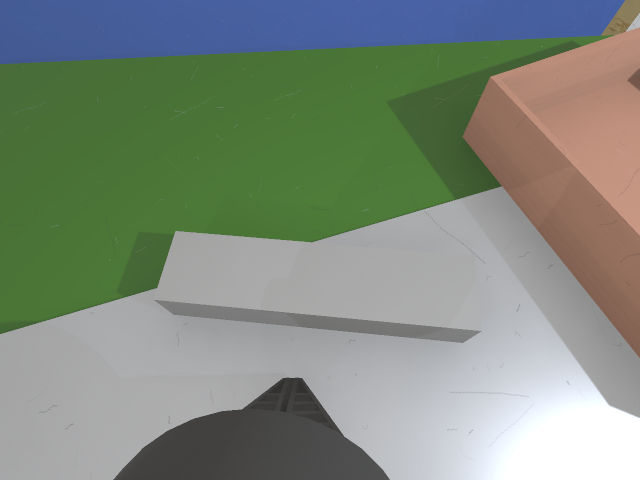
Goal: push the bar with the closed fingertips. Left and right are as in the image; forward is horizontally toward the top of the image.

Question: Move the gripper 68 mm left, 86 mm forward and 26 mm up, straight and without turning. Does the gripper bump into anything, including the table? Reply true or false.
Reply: true

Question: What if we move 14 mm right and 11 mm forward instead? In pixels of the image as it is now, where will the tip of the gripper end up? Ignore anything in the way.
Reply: (323, 362)
